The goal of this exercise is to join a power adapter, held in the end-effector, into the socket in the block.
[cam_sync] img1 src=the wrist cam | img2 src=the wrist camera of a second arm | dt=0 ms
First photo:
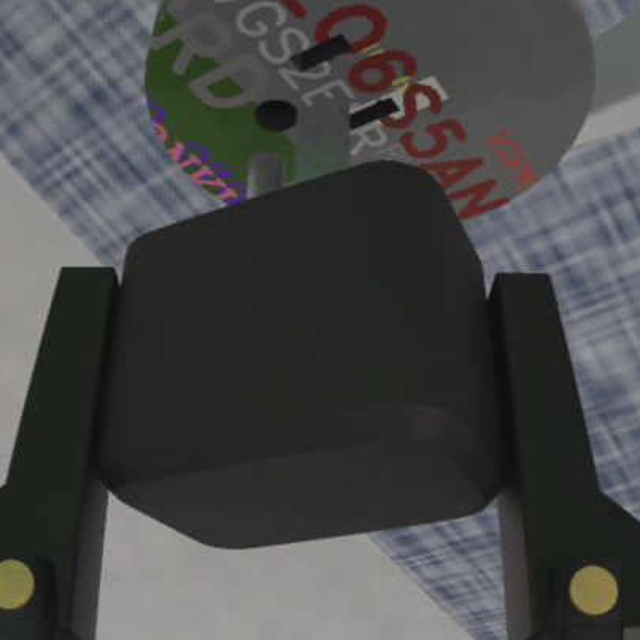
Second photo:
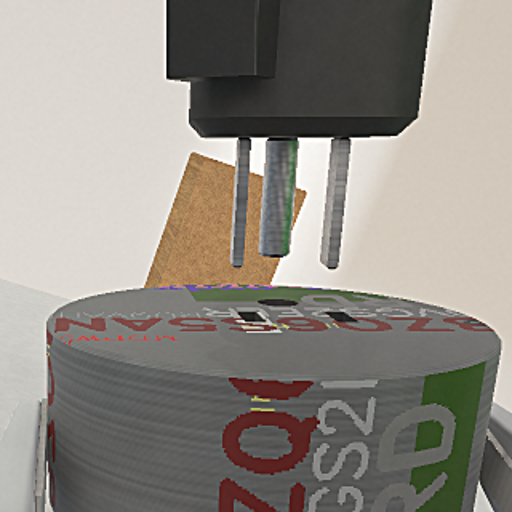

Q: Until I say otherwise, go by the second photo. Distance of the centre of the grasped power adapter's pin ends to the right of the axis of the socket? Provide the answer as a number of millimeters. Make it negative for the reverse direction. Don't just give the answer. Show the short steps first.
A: Tip at (278, 260), socket at (287, 309)
Gap along the axis ≈ 6.9 mm
Pushed straight in, it lands at (274, 307)
Its miss has a component of 13.0 px to the left
Scale that way ≈ 6.94 px/mm
Offset = 13.0 / 6.94 = 1.9 mm
=> -1.9
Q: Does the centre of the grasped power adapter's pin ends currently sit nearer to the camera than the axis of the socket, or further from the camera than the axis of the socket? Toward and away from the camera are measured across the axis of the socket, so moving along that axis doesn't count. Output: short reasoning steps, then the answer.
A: The second photo: tip at (278, 260), socket at (287, 309)
The first photo: tip at (307, 147), socket at (313, 99)
Let g be the gap along the axis, d the offset away from the second photo's camera, and s the offset to the right in the second photo
s ≈ -1.9 mm
In the second photo it looks 7.0 mm out along the axis: 0.98 g + 0.18 d = 7.0
In the first photo it looks -0.6 mm across the axis (right is positive): -0.95 d - 0.32 s = -0.6
Solving: g = 6.9 mm, d = 1.3 mm
=> further
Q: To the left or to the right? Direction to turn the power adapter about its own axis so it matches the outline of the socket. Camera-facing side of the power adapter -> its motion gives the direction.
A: right
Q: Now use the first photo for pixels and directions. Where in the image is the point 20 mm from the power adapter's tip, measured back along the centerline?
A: (305, 274)
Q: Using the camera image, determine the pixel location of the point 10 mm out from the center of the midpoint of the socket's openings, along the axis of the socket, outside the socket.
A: (312, 153)
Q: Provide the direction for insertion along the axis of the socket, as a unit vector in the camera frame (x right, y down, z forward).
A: [0.00, -0.87, 0.49]
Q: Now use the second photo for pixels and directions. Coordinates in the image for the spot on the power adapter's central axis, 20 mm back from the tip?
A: (289, 114)
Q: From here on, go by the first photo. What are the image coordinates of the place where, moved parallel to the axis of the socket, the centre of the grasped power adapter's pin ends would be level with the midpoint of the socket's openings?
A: (308, 111)
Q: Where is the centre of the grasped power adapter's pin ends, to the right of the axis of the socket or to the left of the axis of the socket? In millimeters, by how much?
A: 0.6 mm left
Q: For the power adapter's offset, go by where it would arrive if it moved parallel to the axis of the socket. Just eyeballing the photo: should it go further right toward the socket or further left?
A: It should go further right.
